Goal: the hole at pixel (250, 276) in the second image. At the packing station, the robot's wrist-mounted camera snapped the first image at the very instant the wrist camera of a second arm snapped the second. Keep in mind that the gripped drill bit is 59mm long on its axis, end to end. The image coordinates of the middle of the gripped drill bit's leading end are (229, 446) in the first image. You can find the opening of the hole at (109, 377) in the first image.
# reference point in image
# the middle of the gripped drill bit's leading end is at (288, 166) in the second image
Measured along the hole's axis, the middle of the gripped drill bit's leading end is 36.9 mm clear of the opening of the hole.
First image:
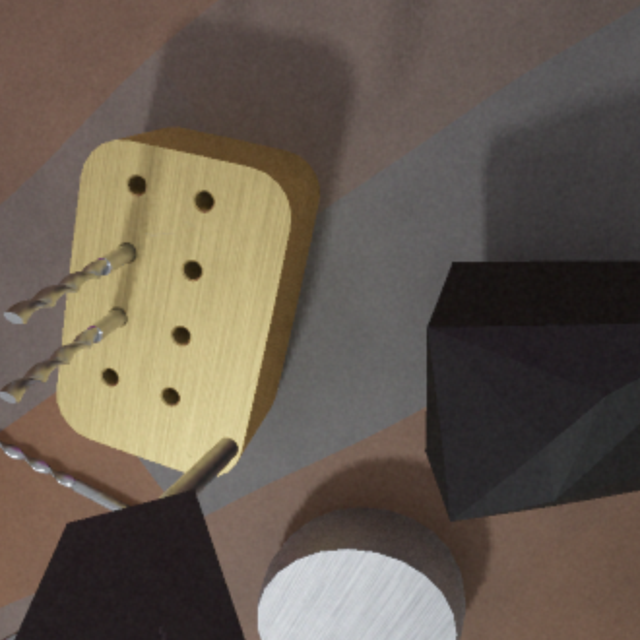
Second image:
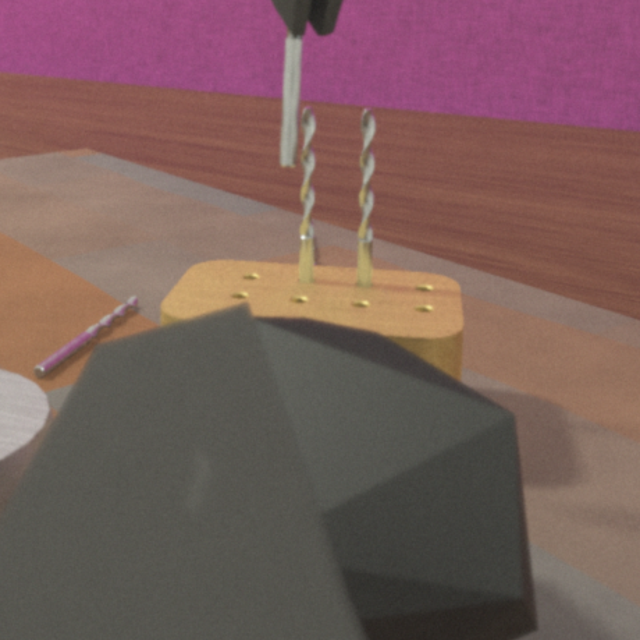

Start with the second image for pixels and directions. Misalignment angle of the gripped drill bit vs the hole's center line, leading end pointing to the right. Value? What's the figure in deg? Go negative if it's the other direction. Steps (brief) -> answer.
Leading end at (288, 166)
20 mm back along its center line: (293, 68)
If it were straight, that would be at (288, 69)
The difference has a component of 4.6 px to the right
At about 4.94 px/mm, that's 4.6 / 4.94 = 0.9 mm
Its tail end leans asin(0.9 / 20) = 3° that way, so its leading end points to the left
Answer: -3
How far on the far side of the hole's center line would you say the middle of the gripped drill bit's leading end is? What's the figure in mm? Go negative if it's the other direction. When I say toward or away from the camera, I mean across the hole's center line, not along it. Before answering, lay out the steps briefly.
The second image: leading end at (288, 166), hole at (250, 276)
The first image: leading end at (229, 446), hole at (109, 377)
Let g be the gap along the axis, d the offset away from the second image's camera, and s the offset to the right in the second image
s ≈ 8.6 mm
In the second image it looks 22.6 mm out along the axis: 0.95 g + 0.32 d - 0.01 s = 22.6
In the first image it looks 20.7 mm across the axis (down is positive): -0.7 d - 0.72 s = 20.7
Solving: g = 36.8 mm, d = -38.4 mm
Answer: -38.4
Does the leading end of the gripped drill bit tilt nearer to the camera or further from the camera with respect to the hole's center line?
Nearer
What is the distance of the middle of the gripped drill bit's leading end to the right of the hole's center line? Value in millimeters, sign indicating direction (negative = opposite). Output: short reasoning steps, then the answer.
Leading end at (288, 166), hole at (250, 276)
Gap along the axis ≈ 36.9 mm
Pushed straight in, it lands at (287, 335)
Its miss has a component of 36.5 px to the right
Scale that way ≈ 4.26 px/mm
Offset = 36.5 / 4.26 = 8.6 mm
Answer: 8.6
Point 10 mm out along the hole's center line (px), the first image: (89, 394)
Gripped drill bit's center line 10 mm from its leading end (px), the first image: (203, 472)
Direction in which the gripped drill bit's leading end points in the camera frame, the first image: [0.48, -0.25, 0.84]
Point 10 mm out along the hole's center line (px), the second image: (250, 238)
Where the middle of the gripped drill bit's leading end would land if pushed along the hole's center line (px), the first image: (284, 364)
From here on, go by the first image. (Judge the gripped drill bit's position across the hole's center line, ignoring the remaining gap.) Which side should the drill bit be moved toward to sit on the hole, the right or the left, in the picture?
left
